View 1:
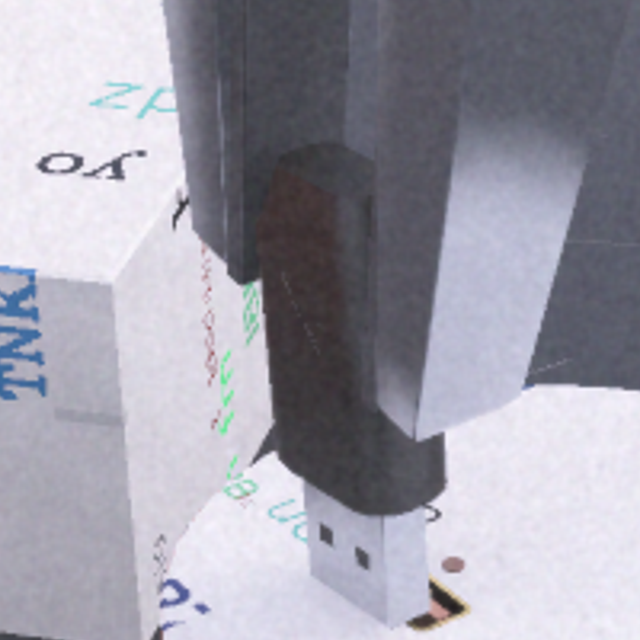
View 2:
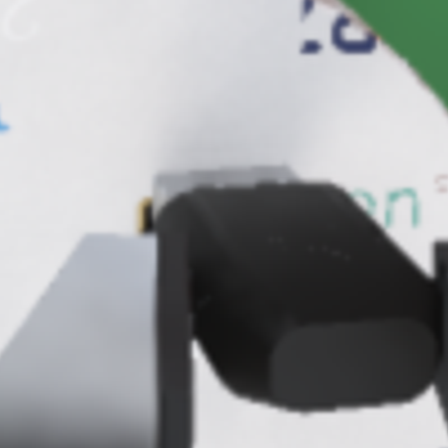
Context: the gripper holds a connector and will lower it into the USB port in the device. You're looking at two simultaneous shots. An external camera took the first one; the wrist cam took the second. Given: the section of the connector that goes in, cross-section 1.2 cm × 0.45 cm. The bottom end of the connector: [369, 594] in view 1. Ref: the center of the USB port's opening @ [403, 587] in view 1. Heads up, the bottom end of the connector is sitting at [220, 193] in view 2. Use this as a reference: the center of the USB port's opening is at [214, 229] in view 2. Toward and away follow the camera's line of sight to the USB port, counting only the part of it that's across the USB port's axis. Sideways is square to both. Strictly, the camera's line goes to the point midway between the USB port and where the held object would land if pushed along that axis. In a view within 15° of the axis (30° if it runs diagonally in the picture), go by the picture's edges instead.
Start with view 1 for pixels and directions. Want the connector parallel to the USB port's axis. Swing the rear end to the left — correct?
No
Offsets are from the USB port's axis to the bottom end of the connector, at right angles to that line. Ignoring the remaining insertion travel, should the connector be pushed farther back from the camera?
Yes.
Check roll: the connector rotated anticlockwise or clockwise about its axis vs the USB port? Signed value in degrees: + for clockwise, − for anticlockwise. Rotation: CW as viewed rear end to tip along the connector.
-2
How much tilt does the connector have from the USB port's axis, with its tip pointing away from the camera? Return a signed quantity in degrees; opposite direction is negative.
-3
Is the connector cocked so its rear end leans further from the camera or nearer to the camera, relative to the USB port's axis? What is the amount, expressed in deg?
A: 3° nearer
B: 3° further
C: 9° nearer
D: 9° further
B
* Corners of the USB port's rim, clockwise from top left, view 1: [339, 564], [386, 545], [469, 610], [421, 630]
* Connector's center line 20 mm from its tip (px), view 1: [354, 390]
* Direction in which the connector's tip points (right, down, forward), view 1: [0.10, 0.85, 0.52]
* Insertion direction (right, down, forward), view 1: [0.07, 0.82, 0.57]
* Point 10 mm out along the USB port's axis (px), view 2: [235, 268]
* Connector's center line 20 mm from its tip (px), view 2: [279, 270]
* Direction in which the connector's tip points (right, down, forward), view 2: [-0.20, -0.17, 0.97]
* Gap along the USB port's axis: 0.5 mm
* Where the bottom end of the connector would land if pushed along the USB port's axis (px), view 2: [219, 192]
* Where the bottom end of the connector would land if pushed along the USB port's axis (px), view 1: [370, 598]
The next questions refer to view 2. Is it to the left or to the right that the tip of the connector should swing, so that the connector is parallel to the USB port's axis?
Right
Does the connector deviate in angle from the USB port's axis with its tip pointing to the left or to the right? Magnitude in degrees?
3° left
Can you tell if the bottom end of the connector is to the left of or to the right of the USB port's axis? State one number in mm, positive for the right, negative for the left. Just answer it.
1.9
